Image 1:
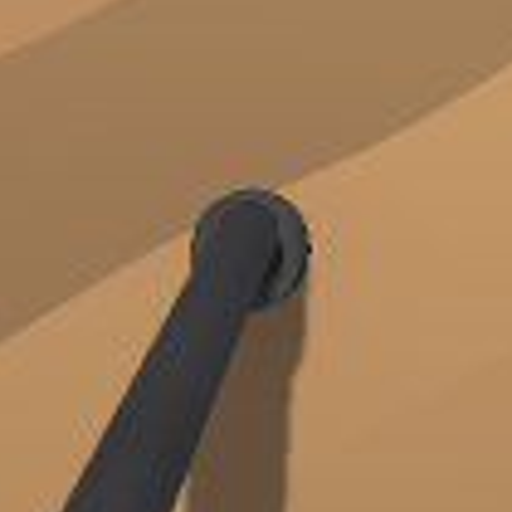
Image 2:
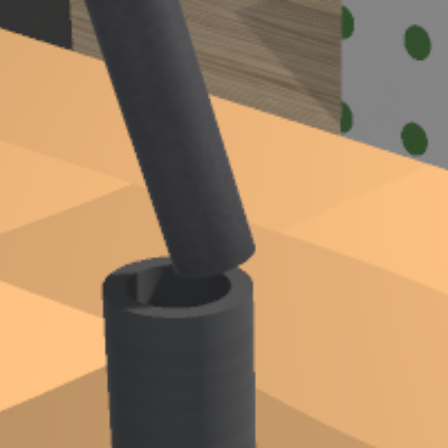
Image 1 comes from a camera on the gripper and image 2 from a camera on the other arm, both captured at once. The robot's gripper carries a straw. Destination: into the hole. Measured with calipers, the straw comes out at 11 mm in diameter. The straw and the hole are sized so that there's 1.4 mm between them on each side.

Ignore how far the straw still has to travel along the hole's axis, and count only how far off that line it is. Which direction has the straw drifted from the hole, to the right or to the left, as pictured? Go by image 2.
It has drifted to the right.
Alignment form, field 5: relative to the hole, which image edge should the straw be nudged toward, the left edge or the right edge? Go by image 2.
Left edge
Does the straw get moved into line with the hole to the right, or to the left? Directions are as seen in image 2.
left
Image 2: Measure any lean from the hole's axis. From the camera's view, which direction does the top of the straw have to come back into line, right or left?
Right
